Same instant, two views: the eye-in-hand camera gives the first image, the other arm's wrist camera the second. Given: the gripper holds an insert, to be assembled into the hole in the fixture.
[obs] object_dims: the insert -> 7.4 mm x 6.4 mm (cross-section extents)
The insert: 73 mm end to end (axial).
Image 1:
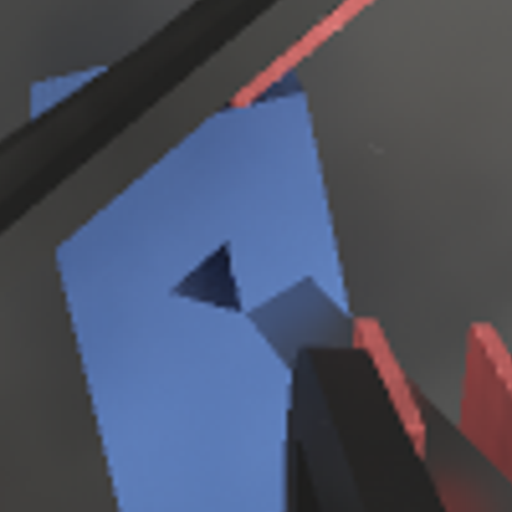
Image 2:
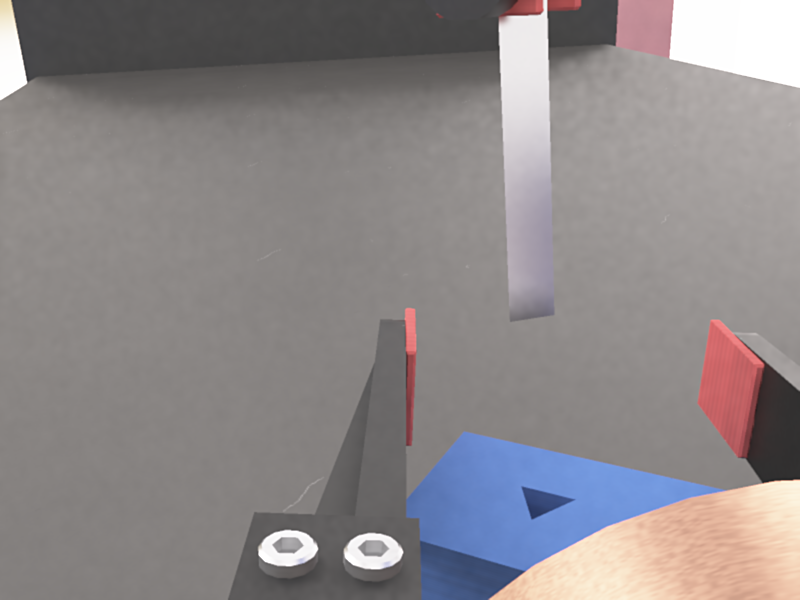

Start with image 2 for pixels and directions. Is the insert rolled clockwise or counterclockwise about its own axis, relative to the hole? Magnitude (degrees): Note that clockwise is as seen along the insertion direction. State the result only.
clockwise, 13°
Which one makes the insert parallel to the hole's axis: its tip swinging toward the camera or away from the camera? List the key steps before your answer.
If it were straight, the insert would be seen about 67° from end-on
It's seen about 75° from end-on
Its tail end leans 75 - 67 = 8° away from the camera, so its tip points toward the camera
Final answer: away
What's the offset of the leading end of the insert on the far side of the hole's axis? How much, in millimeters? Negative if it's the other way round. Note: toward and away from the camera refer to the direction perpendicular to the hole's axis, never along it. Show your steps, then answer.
Image 2: tip at [525, 315], hole at [542, 501]
Image 1: tip at [287, 312], hole at [212, 282]
Let g be the gap along the axis, d the offset away from image 2's camera, and s the offset to the right in image 2
s ≈ -3.3 mm
In image 2 it looks 27.3 mm out along the axis: 0.82 g + 0.57 d + 0.01 s = 27.3
In image 1 it looks 6.6 mm across the axis (right is positive): 0.95 d + 0.3 s = 6.6
Solving: g = 27.8 mm, d = 8.0 mm
Final answer: 8.0
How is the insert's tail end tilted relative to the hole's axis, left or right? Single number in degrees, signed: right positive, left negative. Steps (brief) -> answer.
Tip at [525, 315]
30 mm back along its center line: [519, 113]
If it were straight, that would be at [529, 116]
The difference has a component of 11.0 px left
At about 7.15 px/mm, that's 11.0 / 7.15 = 1.5 mm
Its tail end leans asin(1.5 / 30) = 3° that way, so its tip points right
Final answer: -3
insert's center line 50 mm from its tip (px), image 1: [425, 471]
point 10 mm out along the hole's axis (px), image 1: [219, 314]
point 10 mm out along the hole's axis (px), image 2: [544, 445]
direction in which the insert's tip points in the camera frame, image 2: [0.06, 0.97, 0.23]
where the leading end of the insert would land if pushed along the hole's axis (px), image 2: [522, 471]
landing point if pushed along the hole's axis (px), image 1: [258, 223]
